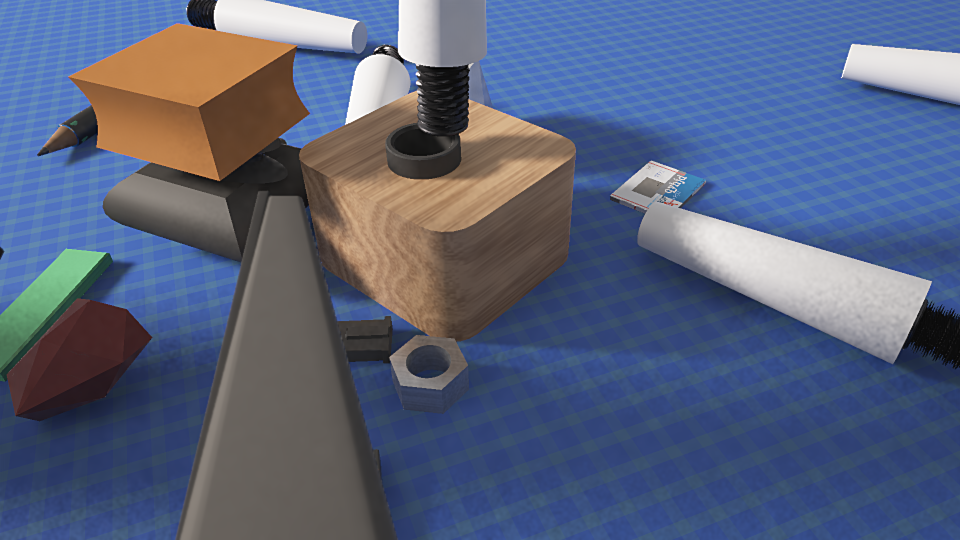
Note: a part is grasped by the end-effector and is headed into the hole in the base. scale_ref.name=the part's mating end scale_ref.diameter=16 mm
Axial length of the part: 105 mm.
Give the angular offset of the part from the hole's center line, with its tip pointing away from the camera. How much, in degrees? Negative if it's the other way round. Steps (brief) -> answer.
If it were straight, the part would be seen about 62° from end-on
It's seen about 64° from end-on
Its top leans 64 - 62 = 2° away from the camera, so its tip points towards the camera
Answer: -2
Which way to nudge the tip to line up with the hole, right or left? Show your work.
Tip at (443, 125), hole at (422, 139)
Gap along the axis ≈ 0.6 mm
Pushed straight in, it lands at (443, 127)
Its miss has a component of 21.3 px right
Scale that way ≈ 3.3 px/mm
Offset = 21.3 / 3.3 = 6.5 mm
Answer: Left
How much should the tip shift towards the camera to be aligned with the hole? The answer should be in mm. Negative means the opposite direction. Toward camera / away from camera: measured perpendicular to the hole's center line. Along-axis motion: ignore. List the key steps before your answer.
Tip at (443, 125), hole at (422, 139)
Gap along the axis ≈ 0.6 mm
Pushed straight in, it lands at (443, 127)
Its miss has a component of 10.5 px away from the camera
Scale that way ≈ 1.62 px/mm
Offset = 10.5 / 1.62 = 6.5 mm
Answer: 6.5
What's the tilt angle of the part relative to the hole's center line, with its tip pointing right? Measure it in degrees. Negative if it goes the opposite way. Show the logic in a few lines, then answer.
Tip at (443, 125)
30 mm back along its center line: (442, 28)
If it were straight, that would be at (437, 29)
The difference has a component of 5.4 px right
At about 3.56 px/mm, that's 5.4 / 3.56 = 1.5 mm
Its top leans asin(1.5 / 30) = 3° that way, so its tip points left
Answer: -3
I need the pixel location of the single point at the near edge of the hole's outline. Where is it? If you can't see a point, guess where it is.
(423, 154)
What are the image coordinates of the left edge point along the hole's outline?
(393, 141)
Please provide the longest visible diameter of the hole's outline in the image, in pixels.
58 px
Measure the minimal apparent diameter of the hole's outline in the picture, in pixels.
29 px
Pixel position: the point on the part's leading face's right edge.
(466, 125)
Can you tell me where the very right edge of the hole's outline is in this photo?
(451, 137)
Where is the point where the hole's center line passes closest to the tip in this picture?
(422, 137)
